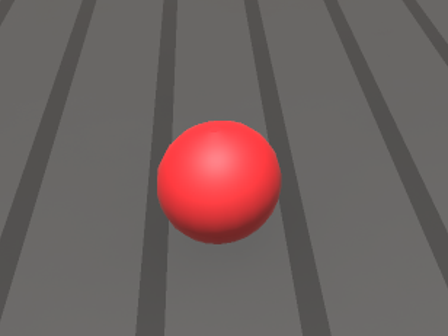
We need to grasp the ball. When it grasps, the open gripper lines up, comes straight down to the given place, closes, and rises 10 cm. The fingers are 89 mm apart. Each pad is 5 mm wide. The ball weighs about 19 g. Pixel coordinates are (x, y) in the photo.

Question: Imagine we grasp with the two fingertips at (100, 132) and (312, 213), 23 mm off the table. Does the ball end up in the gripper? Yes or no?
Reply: Yes
